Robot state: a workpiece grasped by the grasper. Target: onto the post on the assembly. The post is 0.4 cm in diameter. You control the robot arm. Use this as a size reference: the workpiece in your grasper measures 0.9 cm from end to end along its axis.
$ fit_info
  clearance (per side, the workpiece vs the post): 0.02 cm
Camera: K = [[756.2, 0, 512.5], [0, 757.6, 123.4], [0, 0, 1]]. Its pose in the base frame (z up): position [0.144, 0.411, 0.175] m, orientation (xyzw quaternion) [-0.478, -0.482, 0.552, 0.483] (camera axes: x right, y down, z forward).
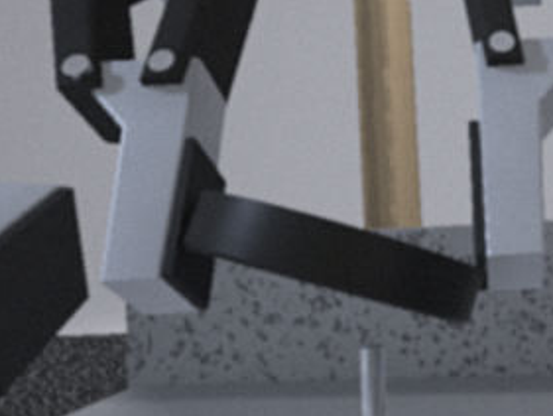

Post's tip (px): (371,346)
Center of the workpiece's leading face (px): (329,287)
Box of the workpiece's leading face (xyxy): [181, 247, 468, 326]
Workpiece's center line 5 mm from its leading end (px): (339,258)
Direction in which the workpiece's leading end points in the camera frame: [-0.26, 0.93, -0.25]
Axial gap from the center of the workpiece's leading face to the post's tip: 10.0 mm
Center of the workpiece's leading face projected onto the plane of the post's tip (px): (332,348)
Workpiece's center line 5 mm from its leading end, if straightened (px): (328,257)
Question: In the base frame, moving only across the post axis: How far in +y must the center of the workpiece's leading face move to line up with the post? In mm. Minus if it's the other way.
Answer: 6.8
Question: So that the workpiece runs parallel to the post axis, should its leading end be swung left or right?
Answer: Right
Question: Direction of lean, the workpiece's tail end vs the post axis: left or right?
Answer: Right
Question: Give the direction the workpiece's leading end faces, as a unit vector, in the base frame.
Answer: [0.20, -0.30, -0.93]
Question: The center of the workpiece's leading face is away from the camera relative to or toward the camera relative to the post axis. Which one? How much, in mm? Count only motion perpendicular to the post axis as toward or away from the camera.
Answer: 2.1 mm away
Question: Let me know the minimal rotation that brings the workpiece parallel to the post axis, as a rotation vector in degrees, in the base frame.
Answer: [18, 12, 0]
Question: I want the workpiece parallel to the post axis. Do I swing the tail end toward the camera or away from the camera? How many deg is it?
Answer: 7 degrees toward
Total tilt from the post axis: 21 degrees
